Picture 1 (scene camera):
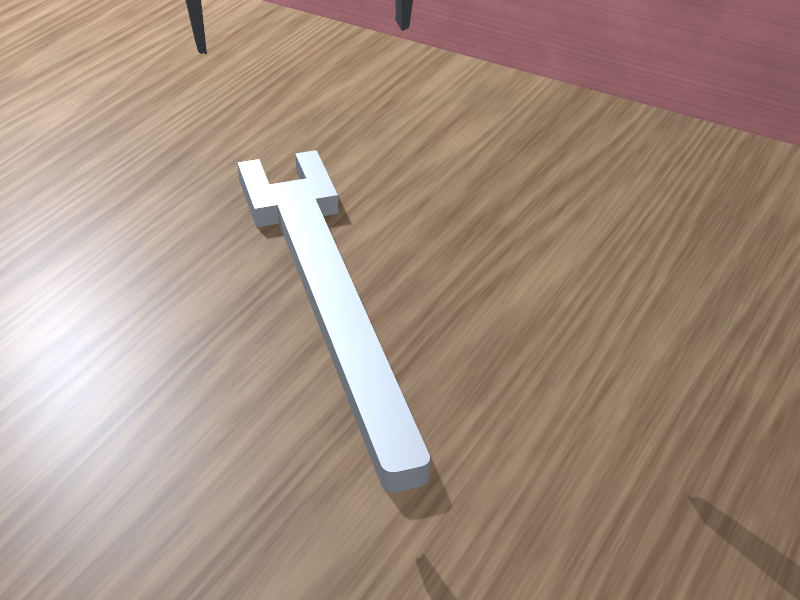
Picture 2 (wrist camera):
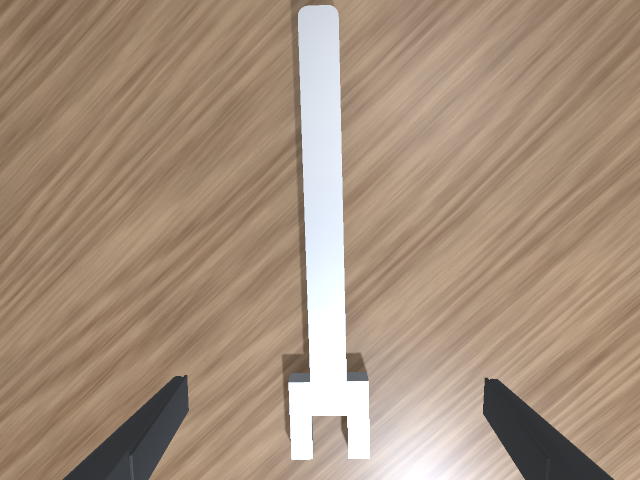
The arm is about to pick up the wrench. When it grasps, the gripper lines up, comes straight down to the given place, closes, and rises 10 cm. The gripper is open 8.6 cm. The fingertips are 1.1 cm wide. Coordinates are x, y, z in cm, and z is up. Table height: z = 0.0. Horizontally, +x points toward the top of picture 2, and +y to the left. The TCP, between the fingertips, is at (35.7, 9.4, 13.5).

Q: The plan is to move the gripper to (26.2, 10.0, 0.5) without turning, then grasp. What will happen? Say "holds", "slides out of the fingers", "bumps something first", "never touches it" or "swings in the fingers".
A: swings in the fingers

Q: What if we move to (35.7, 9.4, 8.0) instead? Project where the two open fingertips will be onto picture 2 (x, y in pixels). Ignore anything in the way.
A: (230, 329) and (440, 330)

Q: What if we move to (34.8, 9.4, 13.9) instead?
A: (185, 426) and (485, 429)

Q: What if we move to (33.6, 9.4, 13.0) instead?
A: (196, 446) and (474, 449)

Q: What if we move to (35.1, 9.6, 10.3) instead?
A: (212, 365) and (448, 366)
